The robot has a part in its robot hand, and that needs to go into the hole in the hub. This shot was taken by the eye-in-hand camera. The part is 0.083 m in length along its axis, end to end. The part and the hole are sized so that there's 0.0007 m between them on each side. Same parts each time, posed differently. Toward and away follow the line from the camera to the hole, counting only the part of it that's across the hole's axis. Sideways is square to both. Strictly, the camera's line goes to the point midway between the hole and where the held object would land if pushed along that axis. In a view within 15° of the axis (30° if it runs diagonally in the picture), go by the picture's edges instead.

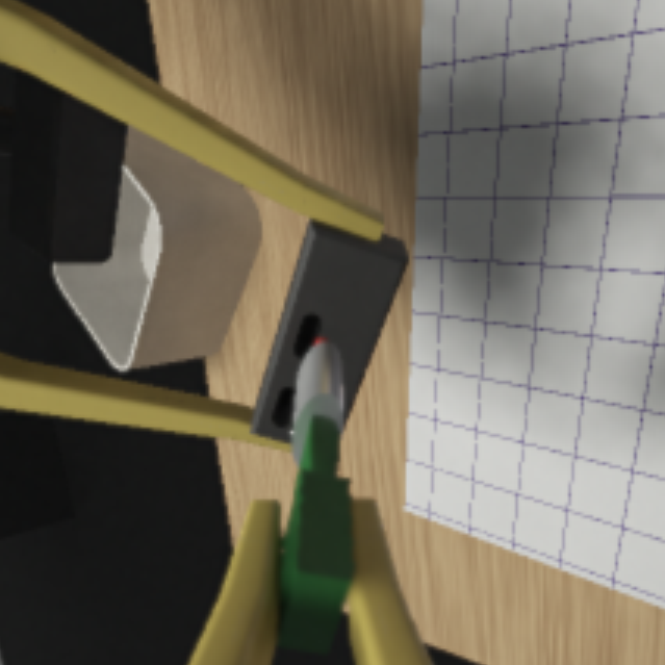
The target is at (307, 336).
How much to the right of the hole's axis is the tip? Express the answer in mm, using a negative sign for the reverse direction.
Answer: 2.8

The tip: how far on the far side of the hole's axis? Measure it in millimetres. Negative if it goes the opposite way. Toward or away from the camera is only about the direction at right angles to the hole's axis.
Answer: 0.9

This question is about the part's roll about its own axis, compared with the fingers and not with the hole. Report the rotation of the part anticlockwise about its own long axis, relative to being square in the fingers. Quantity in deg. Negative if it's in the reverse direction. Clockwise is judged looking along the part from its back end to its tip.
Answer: -14

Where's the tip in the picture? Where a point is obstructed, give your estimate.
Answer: (319, 357)

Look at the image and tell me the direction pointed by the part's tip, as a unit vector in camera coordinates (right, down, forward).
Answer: [-0.02, -0.57, 0.82]

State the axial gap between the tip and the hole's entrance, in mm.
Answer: 9.6

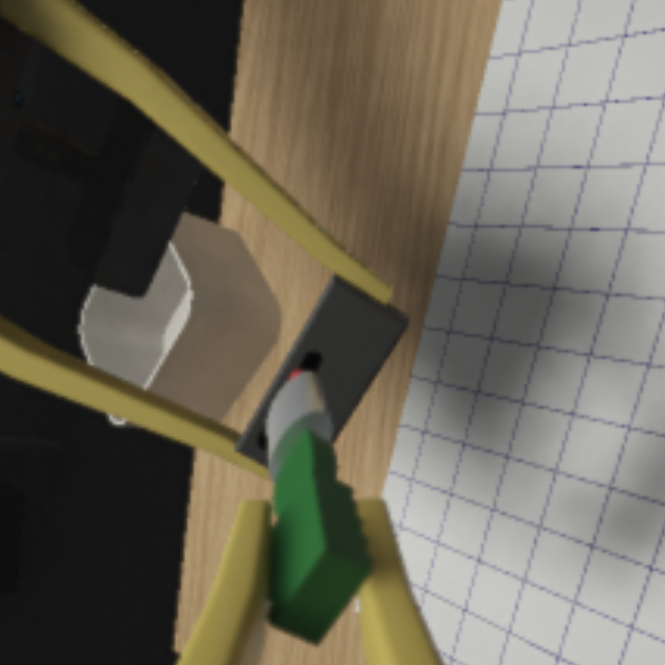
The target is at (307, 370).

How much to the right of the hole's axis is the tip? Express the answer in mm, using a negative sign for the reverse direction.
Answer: -1.4

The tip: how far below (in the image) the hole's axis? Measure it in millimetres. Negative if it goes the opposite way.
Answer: -1.2

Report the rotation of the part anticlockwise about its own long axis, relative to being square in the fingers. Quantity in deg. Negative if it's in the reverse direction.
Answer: -32

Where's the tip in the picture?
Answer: (291, 389)

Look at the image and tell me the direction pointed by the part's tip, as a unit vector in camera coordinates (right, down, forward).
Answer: [-0.11, -0.47, 0.88]

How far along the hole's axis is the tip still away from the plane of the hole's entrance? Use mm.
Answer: Can't tell exactly when looking along the axis: about 19 to 39 mm. A side view would settle it.

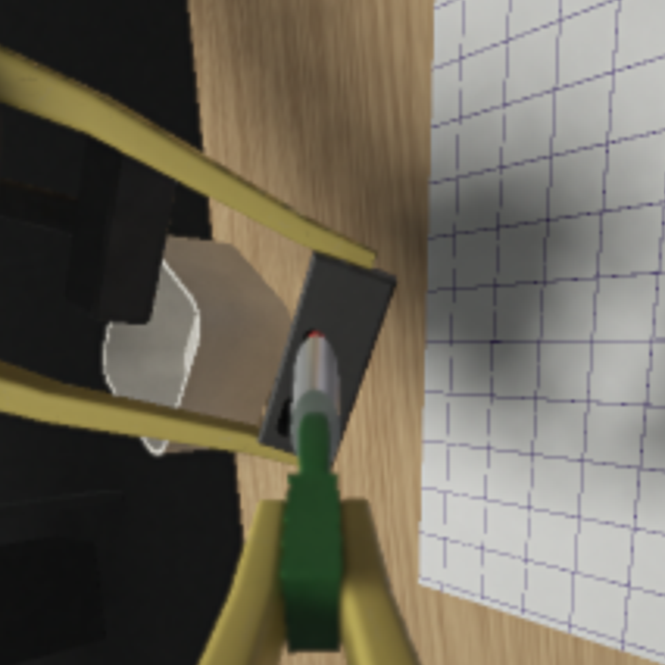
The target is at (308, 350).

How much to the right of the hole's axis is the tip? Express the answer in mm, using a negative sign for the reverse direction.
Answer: 4.2

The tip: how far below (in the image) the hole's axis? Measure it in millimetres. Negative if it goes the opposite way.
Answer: -6.2

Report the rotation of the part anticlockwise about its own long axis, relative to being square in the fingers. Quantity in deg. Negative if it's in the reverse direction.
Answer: 0

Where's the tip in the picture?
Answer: (316, 352)

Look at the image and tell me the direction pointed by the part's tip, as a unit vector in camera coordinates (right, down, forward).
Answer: [-0.03, -0.58, 0.81]

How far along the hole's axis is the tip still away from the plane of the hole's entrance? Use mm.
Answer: Can't tell exactly when looking along the axis: about 26 to 46 mm. A side view would settle it.

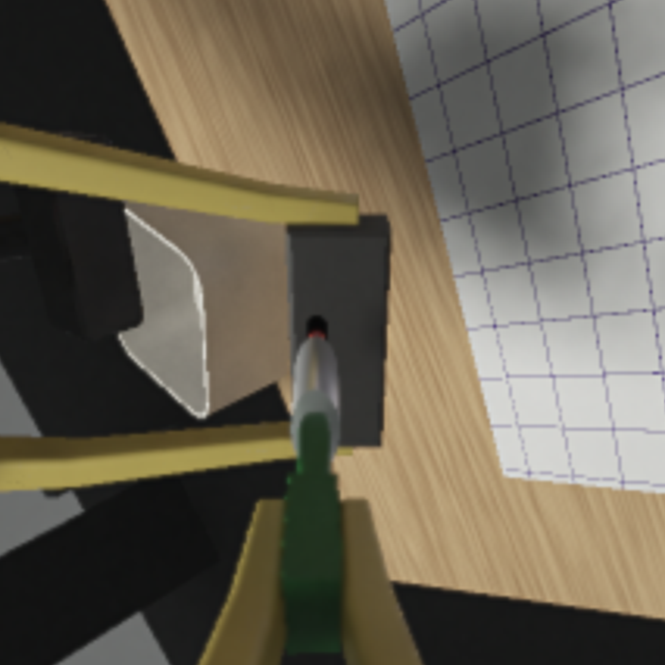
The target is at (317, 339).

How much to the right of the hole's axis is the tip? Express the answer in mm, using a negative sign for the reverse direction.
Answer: 0.0

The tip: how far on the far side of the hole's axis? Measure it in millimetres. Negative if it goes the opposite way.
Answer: 0.0

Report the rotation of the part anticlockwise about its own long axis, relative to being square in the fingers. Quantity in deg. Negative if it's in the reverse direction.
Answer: 0

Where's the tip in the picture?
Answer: (316, 352)

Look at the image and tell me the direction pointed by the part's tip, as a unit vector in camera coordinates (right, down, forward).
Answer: [-0.03, -0.58, 0.81]

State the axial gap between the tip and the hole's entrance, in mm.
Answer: 7.4

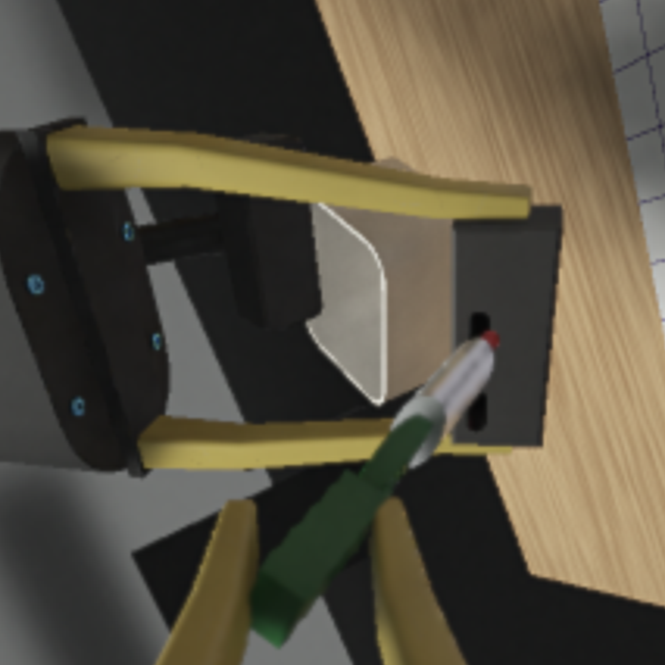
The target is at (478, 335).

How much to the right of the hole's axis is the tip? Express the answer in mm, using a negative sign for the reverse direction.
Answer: 1.8

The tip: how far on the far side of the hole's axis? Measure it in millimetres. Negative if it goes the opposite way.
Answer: -2.7

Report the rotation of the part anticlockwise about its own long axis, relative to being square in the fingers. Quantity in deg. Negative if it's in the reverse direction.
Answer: -21

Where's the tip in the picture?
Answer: (484, 350)

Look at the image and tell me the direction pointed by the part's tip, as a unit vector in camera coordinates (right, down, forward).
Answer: [0.47, -0.56, 0.68]

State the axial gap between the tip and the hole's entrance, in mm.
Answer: 13.0

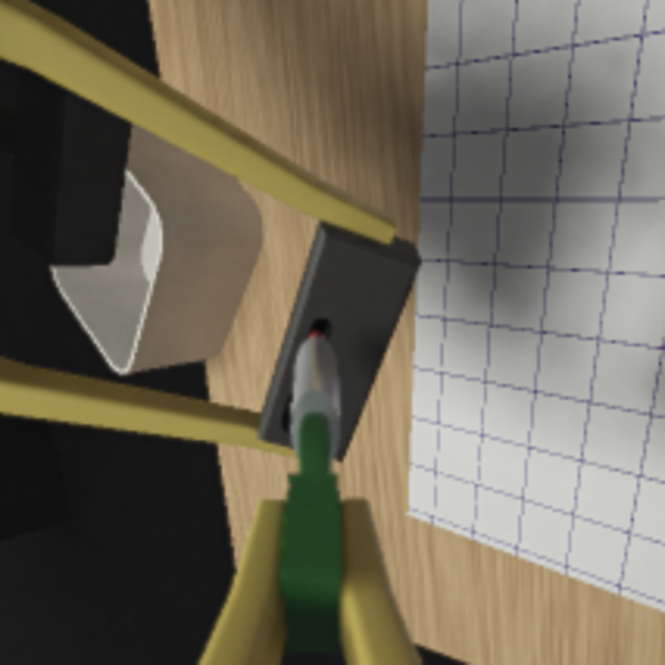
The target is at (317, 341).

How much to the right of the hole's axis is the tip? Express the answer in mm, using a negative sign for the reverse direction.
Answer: 0.0

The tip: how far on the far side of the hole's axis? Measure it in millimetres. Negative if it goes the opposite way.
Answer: 0.2

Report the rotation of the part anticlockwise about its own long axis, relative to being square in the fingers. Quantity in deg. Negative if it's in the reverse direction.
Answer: 0

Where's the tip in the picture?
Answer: (316, 352)

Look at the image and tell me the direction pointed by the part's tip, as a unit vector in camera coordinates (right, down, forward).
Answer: [-0.03, -0.58, 0.81]

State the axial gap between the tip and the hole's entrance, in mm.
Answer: 5.8

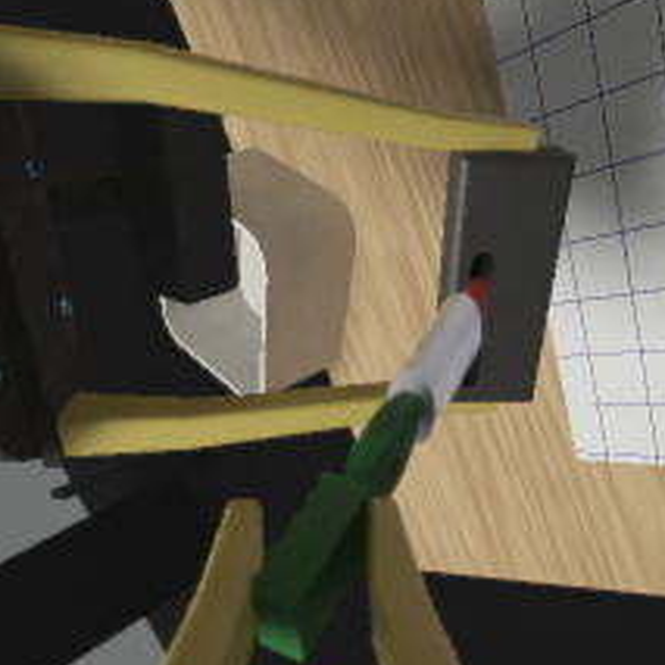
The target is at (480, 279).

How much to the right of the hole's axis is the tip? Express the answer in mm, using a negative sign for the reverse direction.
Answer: -2.4

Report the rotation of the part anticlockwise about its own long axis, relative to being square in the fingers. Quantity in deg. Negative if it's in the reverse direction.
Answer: 4

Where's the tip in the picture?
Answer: (478, 300)

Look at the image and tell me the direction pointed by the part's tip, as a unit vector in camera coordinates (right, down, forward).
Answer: [0.43, -0.70, 0.57]

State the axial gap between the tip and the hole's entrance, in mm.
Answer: 12.3

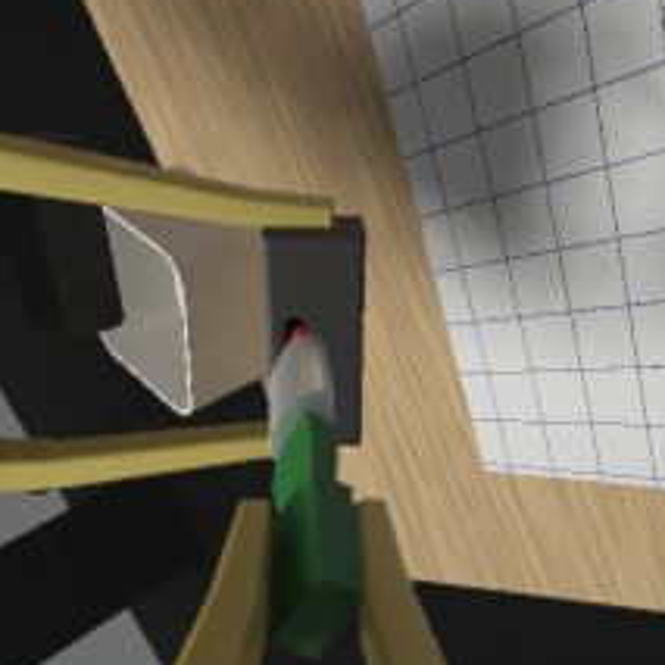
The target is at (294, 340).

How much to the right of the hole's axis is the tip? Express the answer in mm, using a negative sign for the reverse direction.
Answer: 0.2

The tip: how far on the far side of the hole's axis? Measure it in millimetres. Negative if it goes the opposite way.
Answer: -3.1

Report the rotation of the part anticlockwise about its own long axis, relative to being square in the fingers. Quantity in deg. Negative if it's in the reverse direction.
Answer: -32

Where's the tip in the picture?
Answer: (295, 345)

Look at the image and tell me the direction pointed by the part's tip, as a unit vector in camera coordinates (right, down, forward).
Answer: [-0.09, -0.60, 0.79]

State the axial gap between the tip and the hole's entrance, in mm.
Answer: 10.0
